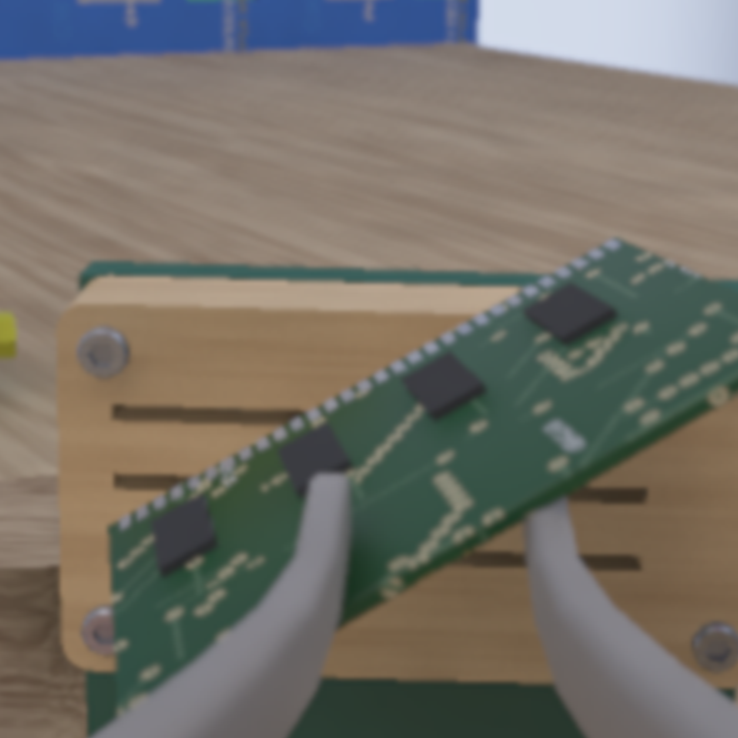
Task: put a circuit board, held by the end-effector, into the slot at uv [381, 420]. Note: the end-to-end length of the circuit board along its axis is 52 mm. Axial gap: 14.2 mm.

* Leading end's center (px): (369, 384)
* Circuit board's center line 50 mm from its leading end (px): (477, 528)
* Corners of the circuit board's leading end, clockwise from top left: (115, 520), (607, 241), (613, 253), (123, 533)
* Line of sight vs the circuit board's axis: 16.0°
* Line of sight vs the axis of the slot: 18.0°
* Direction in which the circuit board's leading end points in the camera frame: [-0.20, -0.15, 0.97]
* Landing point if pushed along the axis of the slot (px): (374, 348)

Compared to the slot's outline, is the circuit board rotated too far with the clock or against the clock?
against

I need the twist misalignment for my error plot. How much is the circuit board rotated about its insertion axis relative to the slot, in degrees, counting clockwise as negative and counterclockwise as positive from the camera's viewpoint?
29.1°

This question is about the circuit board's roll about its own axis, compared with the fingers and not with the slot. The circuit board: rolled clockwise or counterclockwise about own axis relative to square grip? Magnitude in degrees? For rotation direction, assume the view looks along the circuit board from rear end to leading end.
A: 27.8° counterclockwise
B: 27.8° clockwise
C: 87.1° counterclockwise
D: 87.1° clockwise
A

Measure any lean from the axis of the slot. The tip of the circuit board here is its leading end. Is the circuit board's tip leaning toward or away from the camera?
It's leaning away from the camera.

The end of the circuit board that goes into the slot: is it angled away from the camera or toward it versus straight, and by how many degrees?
Away from the camera, 5.1°

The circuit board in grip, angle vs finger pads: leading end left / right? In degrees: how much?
Left, 11.8°

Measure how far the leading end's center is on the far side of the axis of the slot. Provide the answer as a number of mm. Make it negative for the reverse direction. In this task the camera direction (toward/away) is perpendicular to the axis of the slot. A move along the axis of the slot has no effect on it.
-8.4

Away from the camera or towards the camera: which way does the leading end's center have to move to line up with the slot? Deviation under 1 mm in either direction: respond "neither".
Away

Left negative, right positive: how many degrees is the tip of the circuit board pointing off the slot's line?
-11.3°
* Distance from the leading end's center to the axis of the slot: 8.6 mm
